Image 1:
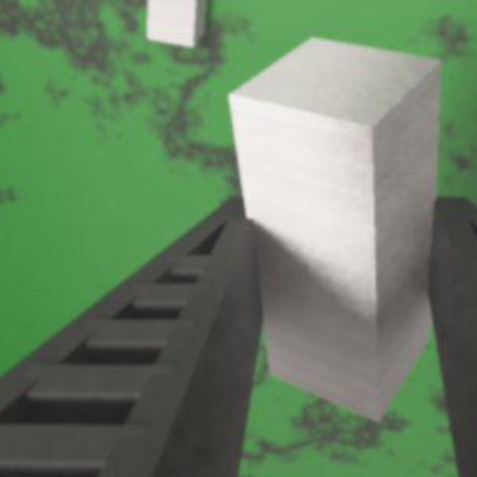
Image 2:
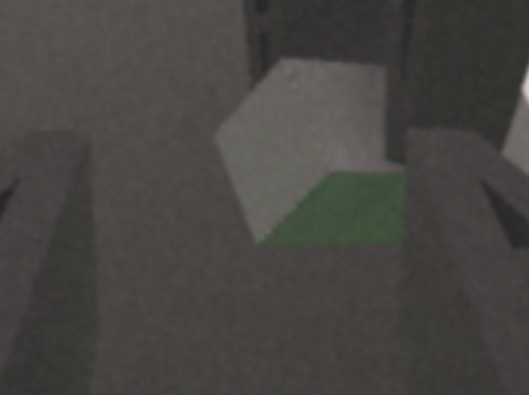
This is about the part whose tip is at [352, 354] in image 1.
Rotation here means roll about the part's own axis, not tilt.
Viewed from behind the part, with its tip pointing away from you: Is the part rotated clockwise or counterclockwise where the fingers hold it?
clockwise
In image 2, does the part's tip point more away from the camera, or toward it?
toward
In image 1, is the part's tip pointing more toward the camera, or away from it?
away
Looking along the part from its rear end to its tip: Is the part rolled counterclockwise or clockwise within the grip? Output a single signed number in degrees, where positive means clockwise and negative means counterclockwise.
28.9
